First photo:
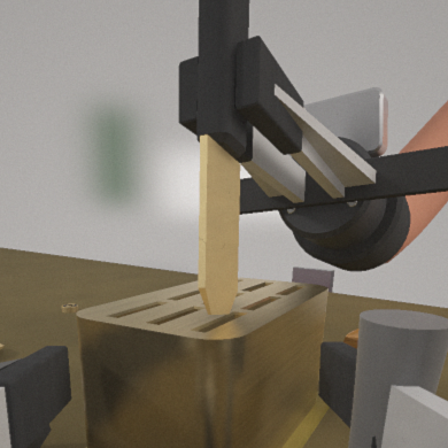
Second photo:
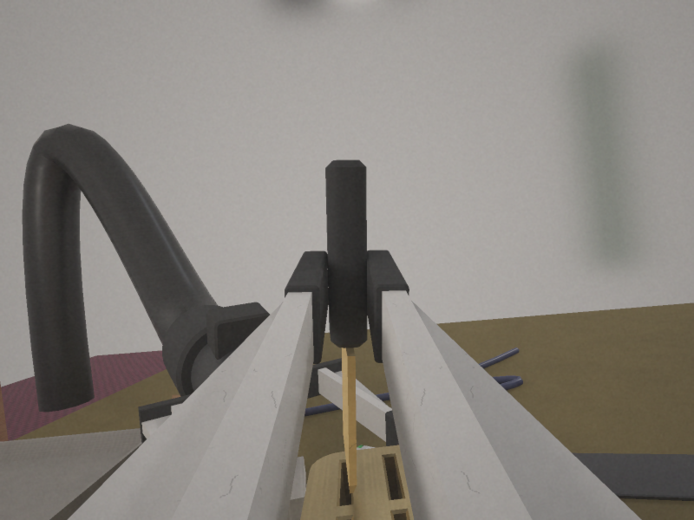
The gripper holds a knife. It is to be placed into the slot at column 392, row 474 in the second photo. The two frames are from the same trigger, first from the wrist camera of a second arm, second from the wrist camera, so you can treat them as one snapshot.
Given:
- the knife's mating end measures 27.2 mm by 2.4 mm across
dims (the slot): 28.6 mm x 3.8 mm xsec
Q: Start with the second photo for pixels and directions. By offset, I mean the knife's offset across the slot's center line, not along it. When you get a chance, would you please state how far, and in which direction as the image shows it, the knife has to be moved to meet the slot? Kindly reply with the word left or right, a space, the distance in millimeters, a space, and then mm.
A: right 15.0 mm
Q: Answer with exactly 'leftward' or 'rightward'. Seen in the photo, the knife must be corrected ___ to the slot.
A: rightward
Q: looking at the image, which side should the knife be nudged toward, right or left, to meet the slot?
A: right
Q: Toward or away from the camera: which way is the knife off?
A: Toward the camera
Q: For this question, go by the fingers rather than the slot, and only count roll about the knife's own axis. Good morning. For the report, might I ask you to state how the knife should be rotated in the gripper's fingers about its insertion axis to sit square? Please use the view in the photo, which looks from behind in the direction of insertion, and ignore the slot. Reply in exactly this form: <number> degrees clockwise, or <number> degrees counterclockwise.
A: 4 degrees clockwise
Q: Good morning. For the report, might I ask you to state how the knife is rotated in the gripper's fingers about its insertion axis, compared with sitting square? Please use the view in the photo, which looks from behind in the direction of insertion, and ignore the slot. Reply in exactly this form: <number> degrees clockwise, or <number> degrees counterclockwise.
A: 4 degrees counterclockwise
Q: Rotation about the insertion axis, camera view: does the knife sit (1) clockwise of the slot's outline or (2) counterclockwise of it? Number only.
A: 2
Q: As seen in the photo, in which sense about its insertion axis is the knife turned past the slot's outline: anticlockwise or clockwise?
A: anticlockwise
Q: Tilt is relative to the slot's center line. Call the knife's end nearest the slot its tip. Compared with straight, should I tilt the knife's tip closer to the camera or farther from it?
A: Closer to the camera.
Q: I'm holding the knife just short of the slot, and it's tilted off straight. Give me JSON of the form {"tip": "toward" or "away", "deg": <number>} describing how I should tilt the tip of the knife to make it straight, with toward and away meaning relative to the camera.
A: {"tip": "toward", "deg": 11}
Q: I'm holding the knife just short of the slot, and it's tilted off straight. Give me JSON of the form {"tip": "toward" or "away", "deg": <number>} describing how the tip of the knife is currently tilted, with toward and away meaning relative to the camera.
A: {"tip": "away", "deg": 11}
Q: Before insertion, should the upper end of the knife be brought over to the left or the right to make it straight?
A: left
